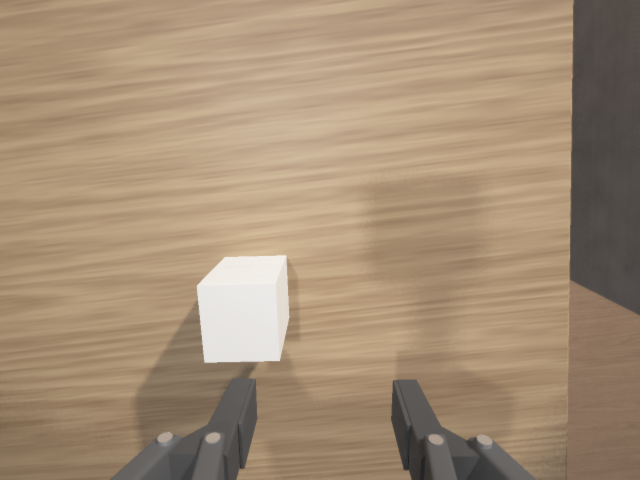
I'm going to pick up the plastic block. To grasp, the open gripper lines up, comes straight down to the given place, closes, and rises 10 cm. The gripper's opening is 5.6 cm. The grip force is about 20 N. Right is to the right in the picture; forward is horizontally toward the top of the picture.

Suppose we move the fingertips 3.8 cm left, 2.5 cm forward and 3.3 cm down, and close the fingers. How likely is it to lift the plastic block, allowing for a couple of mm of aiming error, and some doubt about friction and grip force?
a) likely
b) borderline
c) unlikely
a

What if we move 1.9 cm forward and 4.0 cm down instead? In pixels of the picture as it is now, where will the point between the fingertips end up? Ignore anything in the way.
(324, 317)
